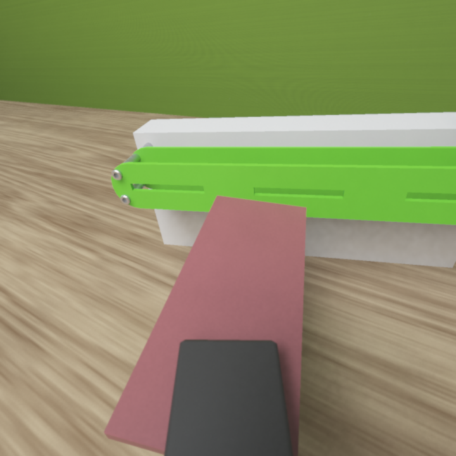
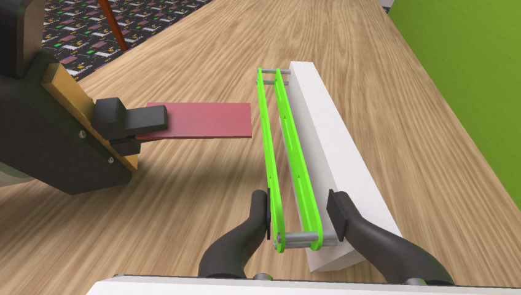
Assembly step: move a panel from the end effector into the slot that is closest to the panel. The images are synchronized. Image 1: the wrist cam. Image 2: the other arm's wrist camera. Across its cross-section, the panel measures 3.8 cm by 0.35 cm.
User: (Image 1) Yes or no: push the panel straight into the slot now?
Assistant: No. Roll the panel 6 deg anticlockwise, as seen from its back end. Move the panel 1.48 cm to the right and 0.20 cm toward the viewer. Then push it straight in.
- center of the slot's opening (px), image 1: (297, 192)
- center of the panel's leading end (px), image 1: (260, 204)
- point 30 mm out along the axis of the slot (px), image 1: (293, 234)
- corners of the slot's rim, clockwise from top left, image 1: (253, 187), (344, 190), (343, 198), (254, 195)
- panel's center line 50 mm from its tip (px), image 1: (236, 296)
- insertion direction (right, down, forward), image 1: [0.22, -0.59, 0.77]
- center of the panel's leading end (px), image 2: (251, 119)
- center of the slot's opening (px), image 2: (264, 131)
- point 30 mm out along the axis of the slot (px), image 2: (228, 131)
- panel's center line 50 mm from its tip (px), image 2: (192, 119)
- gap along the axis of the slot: 1.07 cm
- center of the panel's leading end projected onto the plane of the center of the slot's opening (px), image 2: (263, 119)
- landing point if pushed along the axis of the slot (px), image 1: (263, 191)
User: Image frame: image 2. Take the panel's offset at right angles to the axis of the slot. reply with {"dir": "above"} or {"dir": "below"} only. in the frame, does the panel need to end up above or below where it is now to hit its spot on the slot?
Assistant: {"dir": "below"}
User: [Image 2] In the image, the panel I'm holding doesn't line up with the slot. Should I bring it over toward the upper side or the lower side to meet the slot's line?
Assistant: lower
